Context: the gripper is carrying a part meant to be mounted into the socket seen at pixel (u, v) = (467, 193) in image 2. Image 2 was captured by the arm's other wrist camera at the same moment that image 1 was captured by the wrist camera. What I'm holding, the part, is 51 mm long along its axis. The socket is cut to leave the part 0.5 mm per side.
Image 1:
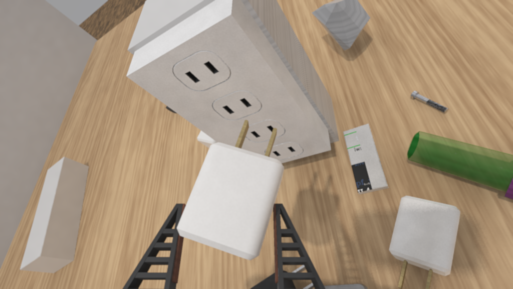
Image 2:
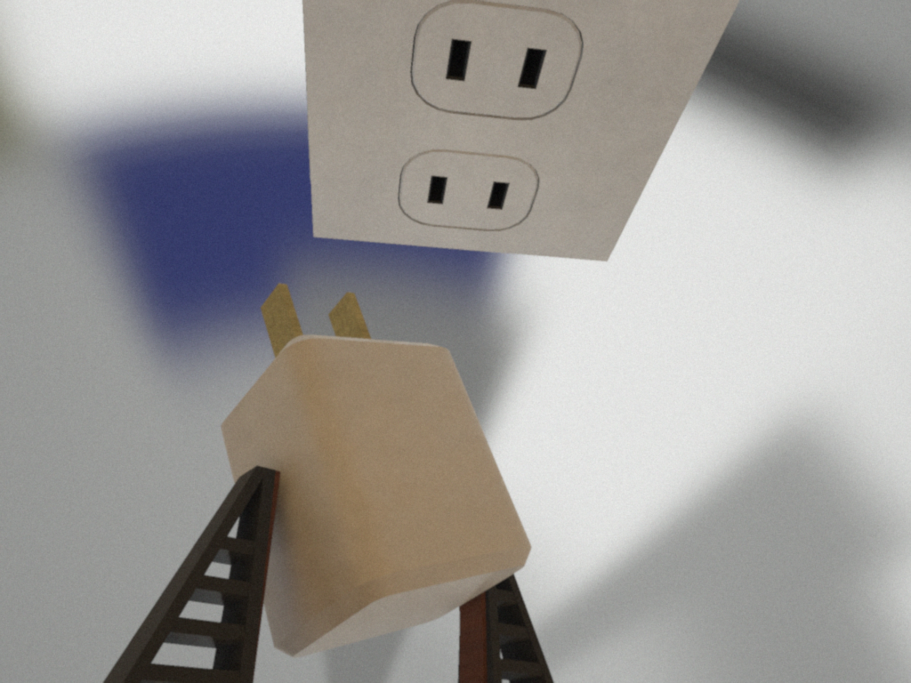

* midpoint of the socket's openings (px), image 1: (201, 72)
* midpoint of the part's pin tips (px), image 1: (261, 126)
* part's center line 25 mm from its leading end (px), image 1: (242, 180)
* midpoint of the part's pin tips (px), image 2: (308, 298)
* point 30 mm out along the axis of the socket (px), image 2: (469, 314)
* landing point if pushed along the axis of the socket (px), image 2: (328, 135)
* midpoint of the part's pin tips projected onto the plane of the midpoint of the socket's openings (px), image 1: (260, 65)

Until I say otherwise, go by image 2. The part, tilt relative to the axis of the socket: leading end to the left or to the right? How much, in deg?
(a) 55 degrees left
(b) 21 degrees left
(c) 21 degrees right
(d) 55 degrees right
b

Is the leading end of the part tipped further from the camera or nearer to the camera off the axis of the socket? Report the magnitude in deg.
1 degree nearer

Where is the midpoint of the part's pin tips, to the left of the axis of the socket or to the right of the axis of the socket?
left

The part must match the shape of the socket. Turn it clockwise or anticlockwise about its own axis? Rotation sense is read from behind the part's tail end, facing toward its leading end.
anticlockwise

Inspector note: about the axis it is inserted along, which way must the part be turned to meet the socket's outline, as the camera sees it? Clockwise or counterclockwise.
counterclockwise

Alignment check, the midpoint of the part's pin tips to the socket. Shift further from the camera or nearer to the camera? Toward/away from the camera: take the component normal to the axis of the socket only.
further

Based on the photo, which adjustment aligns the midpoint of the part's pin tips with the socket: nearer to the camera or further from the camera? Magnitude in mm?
12.8 mm further

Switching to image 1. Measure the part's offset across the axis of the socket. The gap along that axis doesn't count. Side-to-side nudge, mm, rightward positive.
-29.5 mm

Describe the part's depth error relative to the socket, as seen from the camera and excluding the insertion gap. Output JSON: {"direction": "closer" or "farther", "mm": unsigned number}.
{"direction": "closer", "mm": 8.6}

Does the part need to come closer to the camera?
No.
